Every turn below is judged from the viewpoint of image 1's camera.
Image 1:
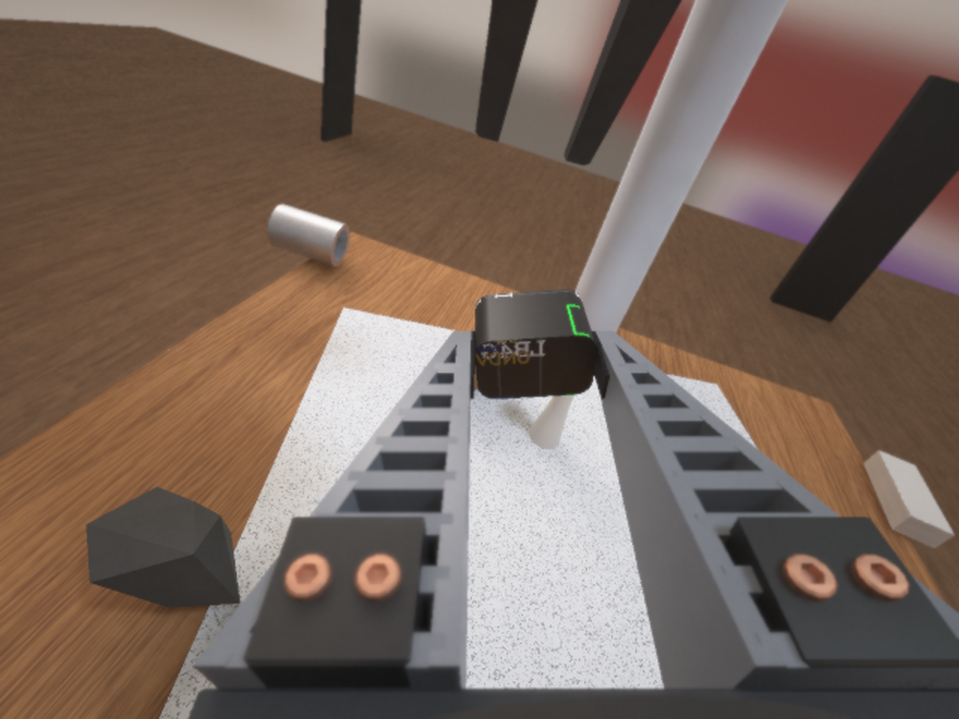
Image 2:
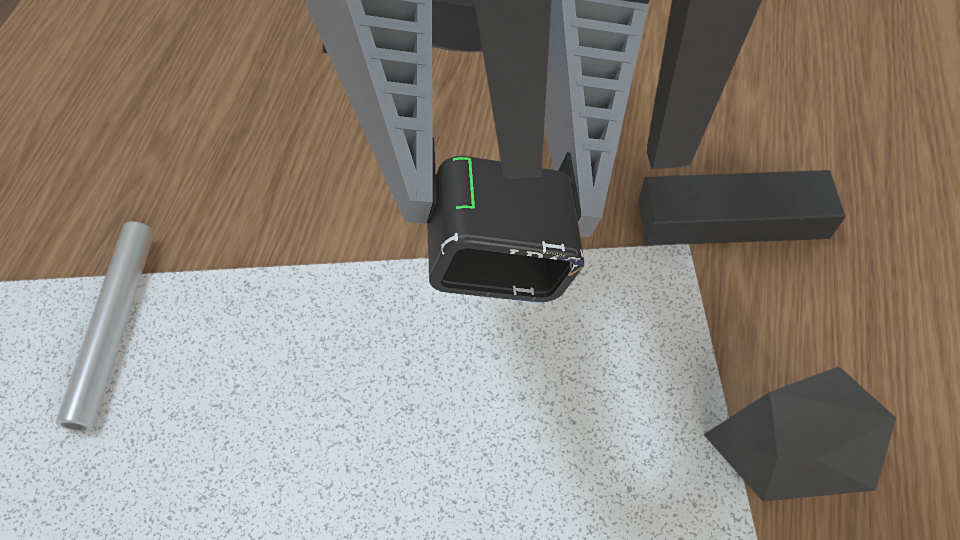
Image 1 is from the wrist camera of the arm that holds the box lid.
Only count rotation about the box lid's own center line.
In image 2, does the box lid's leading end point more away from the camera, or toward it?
Toward

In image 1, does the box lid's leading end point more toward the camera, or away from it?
Away

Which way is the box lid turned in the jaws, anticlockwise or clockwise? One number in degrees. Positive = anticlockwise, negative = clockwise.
4
